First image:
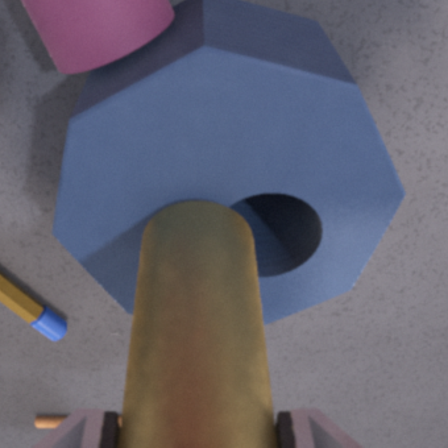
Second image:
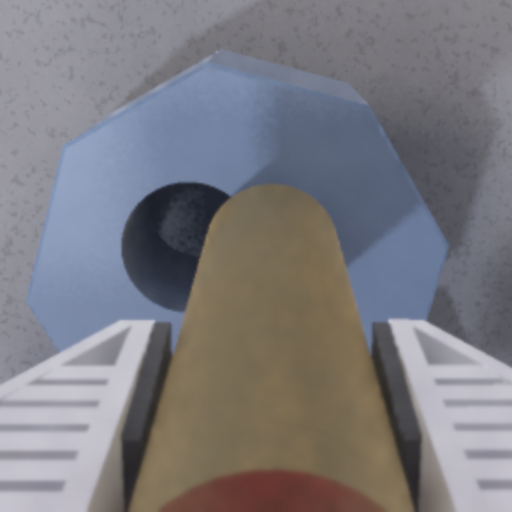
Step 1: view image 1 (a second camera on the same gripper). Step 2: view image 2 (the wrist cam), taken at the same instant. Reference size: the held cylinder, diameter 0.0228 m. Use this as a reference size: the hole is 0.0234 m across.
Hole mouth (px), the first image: (267,237)
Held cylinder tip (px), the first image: (197,244)
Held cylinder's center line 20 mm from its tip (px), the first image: (197,318)
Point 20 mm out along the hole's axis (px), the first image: (278,309)
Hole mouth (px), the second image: (188,247)
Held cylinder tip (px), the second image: (271,248)
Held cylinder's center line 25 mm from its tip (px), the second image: (271,307)
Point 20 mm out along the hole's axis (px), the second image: (173,291)
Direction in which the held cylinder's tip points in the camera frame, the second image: [-0.01, -0.11, 0.99]
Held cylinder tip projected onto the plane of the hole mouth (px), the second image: (271,246)
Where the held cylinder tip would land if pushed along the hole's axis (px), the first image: (197,239)

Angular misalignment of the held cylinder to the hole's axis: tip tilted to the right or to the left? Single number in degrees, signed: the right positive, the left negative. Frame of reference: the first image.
0.0

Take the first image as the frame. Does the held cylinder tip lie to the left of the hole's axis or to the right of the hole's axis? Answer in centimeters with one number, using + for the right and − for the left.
-1.43

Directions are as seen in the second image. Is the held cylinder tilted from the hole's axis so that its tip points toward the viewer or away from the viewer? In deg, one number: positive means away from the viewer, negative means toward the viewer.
0.0
